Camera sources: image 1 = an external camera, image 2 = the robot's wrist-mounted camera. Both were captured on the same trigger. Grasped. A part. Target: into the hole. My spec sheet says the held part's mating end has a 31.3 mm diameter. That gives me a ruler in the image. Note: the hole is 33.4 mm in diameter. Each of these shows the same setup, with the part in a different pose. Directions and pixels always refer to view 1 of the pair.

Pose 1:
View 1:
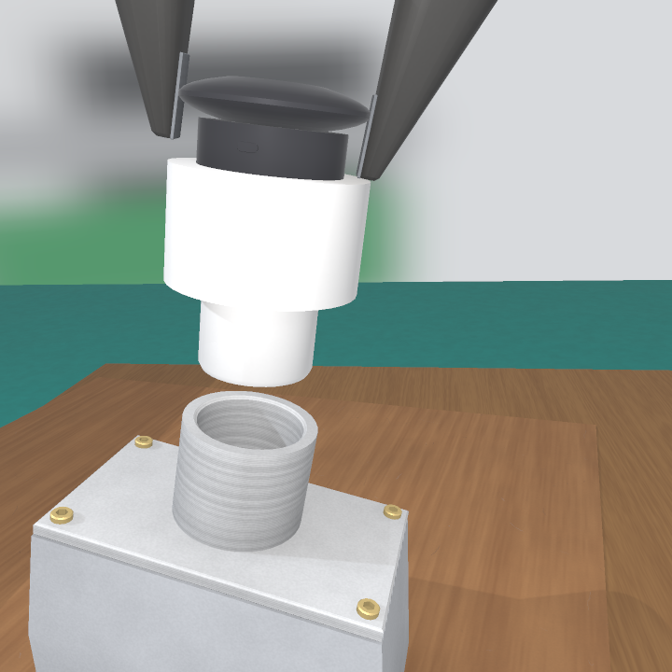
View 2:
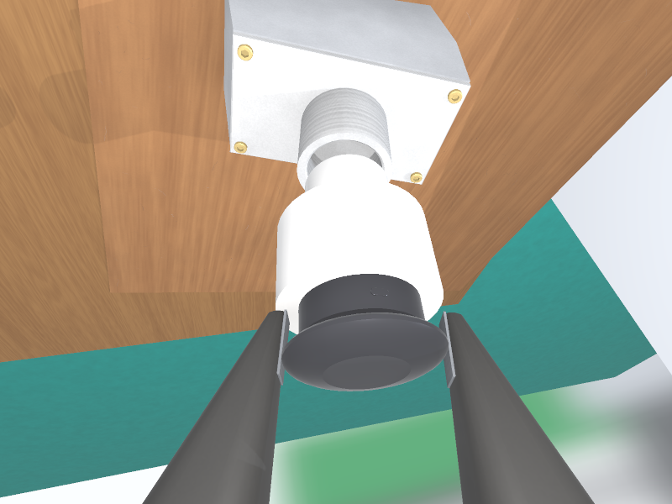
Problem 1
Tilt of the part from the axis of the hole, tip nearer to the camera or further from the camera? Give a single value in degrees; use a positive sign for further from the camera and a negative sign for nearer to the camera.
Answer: -2

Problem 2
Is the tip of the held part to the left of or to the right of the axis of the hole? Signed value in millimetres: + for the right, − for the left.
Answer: -1.2

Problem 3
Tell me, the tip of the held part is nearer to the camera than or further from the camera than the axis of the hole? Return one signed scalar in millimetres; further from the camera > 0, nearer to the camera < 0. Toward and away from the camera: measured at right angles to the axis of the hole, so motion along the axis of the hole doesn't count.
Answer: -15.6

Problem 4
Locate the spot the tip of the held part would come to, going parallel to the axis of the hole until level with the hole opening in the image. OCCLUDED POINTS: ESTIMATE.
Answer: [243, 444]

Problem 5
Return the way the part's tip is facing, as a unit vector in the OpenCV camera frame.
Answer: [-0.11, 0.95, 0.30]

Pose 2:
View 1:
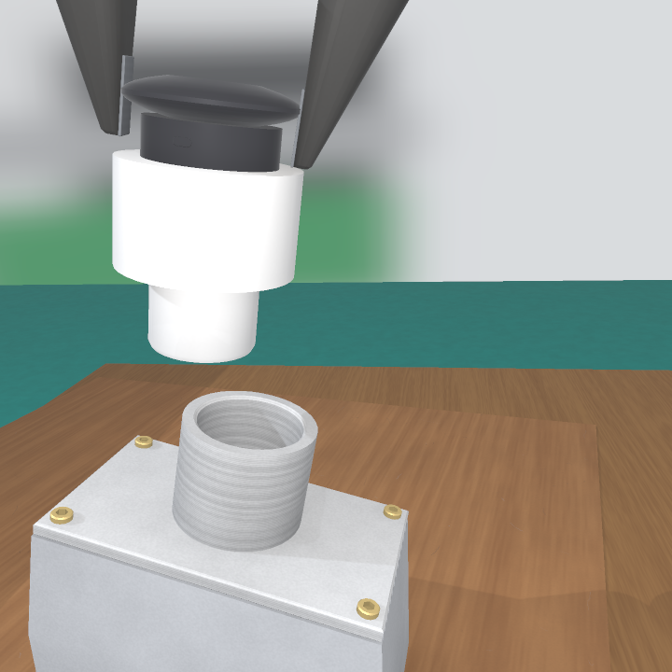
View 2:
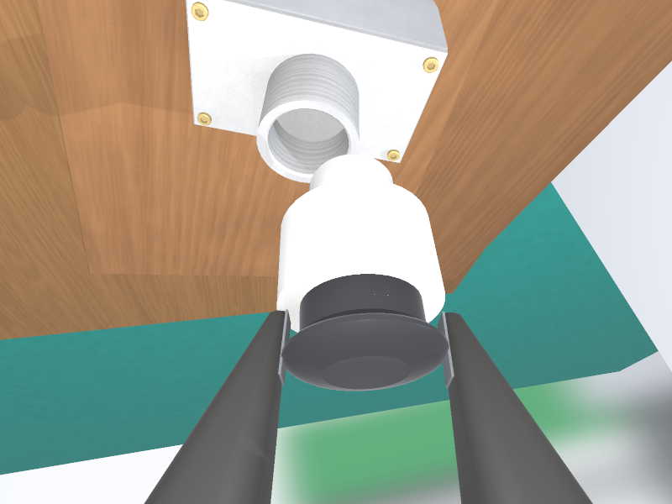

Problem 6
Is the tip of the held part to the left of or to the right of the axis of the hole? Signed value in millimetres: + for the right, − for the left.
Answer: -17.7

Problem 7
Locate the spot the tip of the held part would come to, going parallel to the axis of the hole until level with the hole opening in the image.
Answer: [194, 411]

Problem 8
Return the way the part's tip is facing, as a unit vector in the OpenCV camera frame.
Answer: [-0.11, 0.94, 0.33]

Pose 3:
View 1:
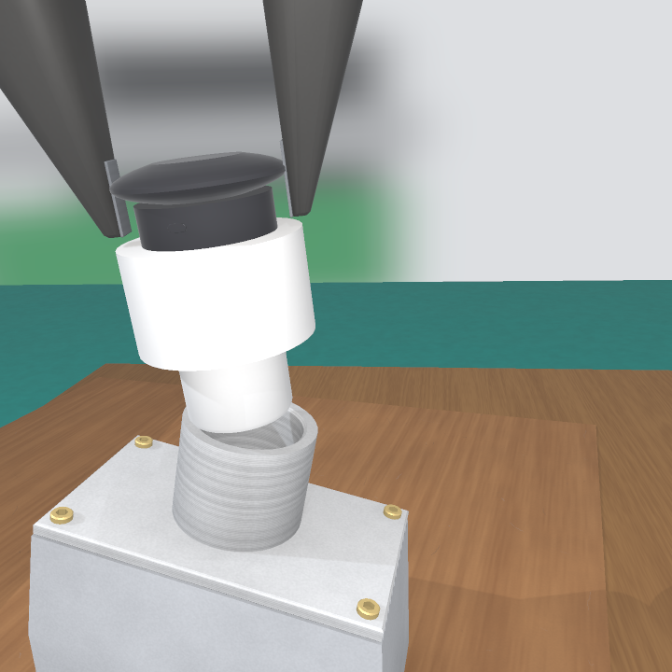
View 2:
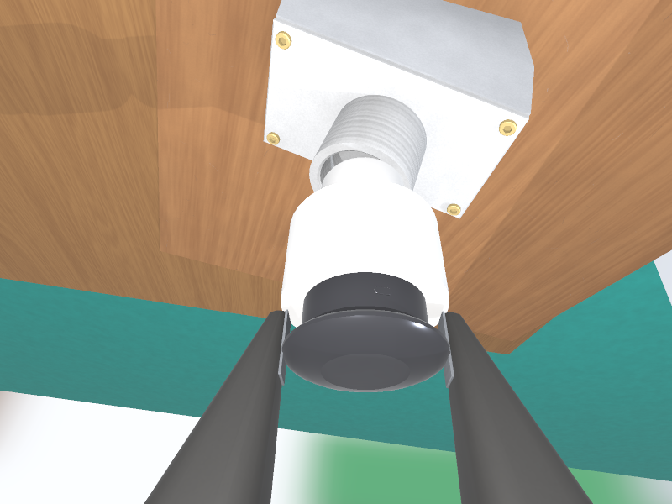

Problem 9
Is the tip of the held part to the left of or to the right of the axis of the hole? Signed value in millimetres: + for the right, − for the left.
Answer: -3.4

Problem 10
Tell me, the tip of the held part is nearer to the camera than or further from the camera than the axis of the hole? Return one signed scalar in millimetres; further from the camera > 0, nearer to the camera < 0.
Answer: -5.1

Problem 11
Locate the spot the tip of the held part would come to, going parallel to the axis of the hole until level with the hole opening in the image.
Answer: [239, 426]

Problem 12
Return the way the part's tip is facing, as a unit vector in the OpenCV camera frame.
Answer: [0.11, 0.94, 0.33]
